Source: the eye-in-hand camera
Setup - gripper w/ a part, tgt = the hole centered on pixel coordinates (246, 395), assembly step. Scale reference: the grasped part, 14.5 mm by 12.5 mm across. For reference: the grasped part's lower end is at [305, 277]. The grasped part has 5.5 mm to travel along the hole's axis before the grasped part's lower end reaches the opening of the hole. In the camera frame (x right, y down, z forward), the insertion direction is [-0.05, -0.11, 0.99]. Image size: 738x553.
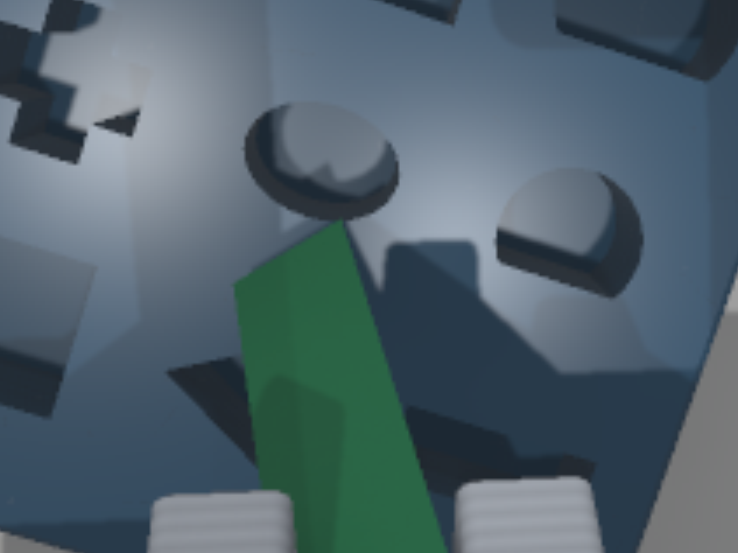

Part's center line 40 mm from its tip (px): [360, 503]
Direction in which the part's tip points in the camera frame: [-0.21, -0.42, 0.88]
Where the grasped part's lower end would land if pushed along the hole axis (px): [308, 268]
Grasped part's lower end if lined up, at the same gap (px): [242, 409]

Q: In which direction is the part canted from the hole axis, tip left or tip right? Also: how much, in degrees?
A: Left, 9°

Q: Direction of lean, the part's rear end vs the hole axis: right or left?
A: Right

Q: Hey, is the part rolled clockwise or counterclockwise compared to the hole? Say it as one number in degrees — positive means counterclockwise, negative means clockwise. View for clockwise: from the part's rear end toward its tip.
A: +20

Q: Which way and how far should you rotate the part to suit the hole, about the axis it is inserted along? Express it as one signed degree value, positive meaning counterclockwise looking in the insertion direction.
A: -20°

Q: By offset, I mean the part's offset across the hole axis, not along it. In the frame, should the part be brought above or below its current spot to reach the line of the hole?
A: Below

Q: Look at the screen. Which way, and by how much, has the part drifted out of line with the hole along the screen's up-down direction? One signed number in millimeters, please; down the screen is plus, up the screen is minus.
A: -16 mm

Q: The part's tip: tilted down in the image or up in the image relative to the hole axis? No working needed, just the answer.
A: Up

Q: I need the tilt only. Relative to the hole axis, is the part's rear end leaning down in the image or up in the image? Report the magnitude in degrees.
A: Down, 19°
